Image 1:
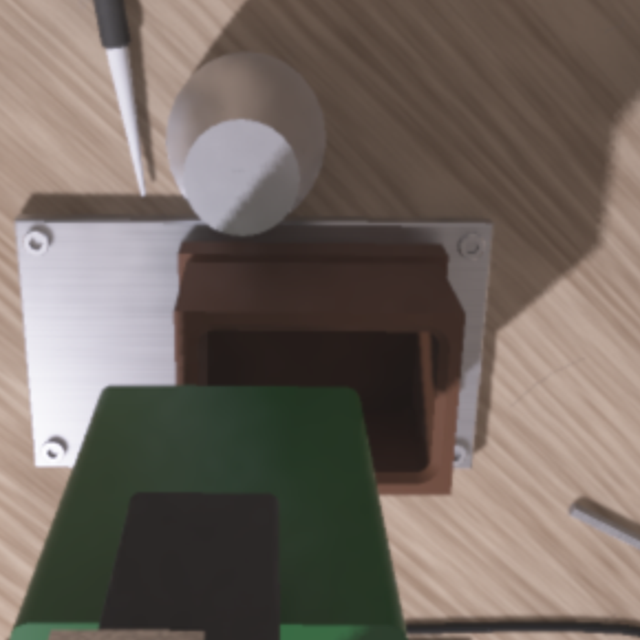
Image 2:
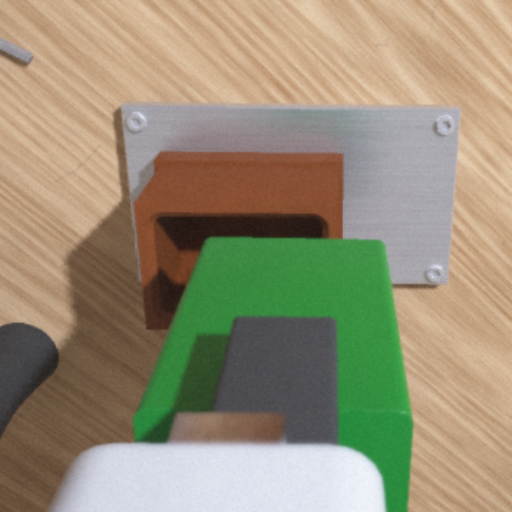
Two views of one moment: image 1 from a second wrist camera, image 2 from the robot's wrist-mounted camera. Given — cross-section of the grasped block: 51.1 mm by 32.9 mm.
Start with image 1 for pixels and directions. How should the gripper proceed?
Shift the grasped block 18.5 mm to the right and 2.6 mm nearer to the camera. Then guide it straight in.
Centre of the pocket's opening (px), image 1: (317, 407)
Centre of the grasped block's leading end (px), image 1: (229, 461)
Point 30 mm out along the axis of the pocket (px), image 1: (323, 469)
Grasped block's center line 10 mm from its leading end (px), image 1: (228, 484)
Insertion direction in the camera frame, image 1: [-0.01, -0.39, 0.92]
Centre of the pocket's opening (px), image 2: (239, 269)
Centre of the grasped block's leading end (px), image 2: (295, 291)
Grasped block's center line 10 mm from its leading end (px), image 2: (293, 307)
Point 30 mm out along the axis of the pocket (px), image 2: (226, 315)
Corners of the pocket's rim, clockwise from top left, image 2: (151, 218), (322, 219), (322, 317), (160, 316)
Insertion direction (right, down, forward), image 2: [-0.01, -0.40, 0.92]
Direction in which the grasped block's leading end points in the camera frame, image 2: [-0.01, -0.40, 0.92]
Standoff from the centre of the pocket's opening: 20.8 mm
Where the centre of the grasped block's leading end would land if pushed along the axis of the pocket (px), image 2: (298, 261)
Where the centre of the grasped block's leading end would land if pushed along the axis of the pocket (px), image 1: (233, 419)

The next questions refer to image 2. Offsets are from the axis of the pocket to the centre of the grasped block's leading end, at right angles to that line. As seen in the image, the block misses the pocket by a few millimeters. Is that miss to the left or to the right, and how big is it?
To the right, 17.5 mm

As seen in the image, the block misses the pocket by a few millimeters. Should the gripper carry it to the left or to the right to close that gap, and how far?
To the left, 17.5 mm
